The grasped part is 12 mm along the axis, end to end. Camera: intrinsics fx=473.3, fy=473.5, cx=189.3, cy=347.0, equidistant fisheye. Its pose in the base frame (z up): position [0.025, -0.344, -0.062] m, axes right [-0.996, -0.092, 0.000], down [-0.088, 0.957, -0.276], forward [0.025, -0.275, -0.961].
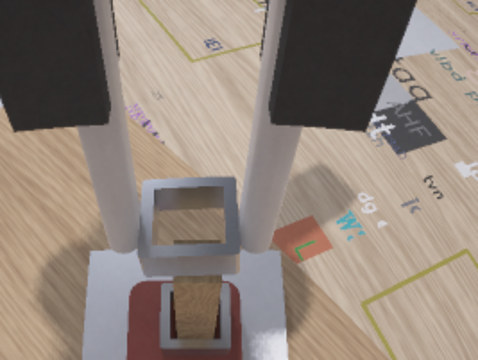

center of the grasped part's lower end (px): (191, 236)
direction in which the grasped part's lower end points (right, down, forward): [0.07, 0.35, 0.93]
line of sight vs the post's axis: 26.5 degrees
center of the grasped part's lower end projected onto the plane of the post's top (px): (191, 242)
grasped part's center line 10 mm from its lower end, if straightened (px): (191, 220)

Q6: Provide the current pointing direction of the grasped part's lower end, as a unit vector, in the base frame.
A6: [-0.08, 0.07, -0.99]

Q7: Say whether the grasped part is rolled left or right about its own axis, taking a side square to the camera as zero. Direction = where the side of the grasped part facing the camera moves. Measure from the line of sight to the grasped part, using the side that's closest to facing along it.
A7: left

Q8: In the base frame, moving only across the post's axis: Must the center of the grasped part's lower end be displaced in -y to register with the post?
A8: no

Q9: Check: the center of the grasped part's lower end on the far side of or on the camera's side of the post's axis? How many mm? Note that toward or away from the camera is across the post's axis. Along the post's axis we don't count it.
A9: far side, 6.8 mm

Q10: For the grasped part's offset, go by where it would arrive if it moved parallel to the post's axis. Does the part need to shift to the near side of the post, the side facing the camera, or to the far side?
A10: near

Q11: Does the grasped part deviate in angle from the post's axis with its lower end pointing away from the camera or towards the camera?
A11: towards

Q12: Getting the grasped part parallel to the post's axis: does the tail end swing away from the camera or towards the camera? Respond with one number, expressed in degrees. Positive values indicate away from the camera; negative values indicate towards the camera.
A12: -4.5

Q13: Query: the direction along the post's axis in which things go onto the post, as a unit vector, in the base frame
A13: [0.00, 0.00, -1.00]
